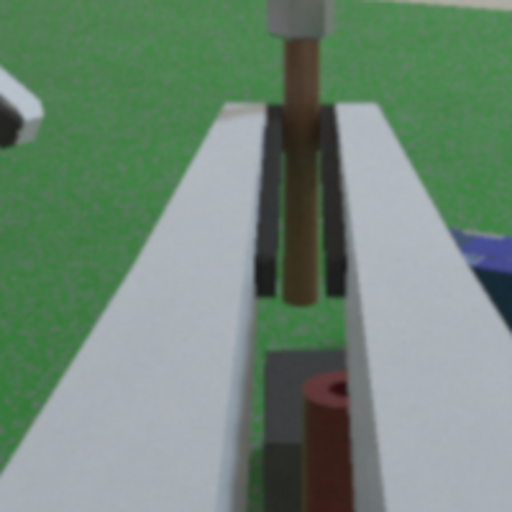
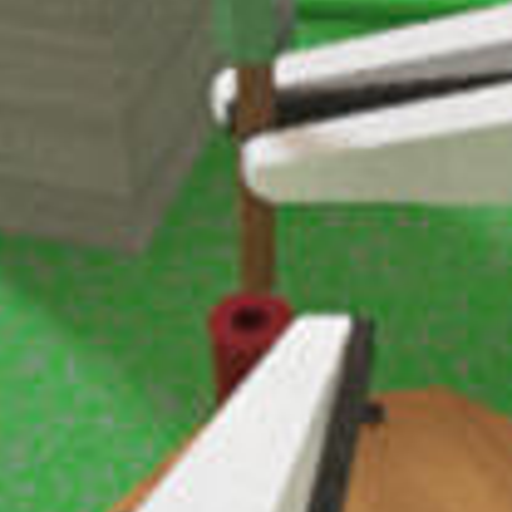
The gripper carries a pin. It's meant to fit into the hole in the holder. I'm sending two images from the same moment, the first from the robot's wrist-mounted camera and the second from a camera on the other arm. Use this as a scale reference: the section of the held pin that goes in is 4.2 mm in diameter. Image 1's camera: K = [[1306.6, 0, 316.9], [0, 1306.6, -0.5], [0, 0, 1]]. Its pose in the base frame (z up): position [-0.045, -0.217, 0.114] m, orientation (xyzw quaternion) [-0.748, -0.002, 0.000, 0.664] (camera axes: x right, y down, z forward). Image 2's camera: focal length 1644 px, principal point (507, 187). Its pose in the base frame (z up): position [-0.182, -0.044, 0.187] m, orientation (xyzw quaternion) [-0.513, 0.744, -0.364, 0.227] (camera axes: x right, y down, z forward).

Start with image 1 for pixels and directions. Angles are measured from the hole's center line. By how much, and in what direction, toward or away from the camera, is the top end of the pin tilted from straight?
3° toward the camera
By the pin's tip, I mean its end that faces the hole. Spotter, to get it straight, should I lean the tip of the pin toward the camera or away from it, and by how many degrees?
Toward the camera, 3°
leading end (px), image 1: (300, 299)
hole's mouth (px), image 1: (346, 388)
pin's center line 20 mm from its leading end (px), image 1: (300, 131)
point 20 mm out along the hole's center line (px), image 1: (347, 220)
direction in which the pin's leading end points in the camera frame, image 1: [-0.01, 0.99, 0.17]
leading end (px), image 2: (257, 281)
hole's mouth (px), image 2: (250, 319)
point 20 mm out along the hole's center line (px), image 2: (239, 187)
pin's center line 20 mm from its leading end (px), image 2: (256, 136)
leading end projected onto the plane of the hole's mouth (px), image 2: (263, 349)
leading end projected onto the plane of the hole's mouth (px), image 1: (300, 388)
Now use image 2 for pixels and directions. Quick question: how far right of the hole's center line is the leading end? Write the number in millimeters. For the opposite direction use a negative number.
1.1
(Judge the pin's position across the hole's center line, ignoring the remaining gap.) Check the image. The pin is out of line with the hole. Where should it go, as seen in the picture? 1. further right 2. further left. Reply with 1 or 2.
2
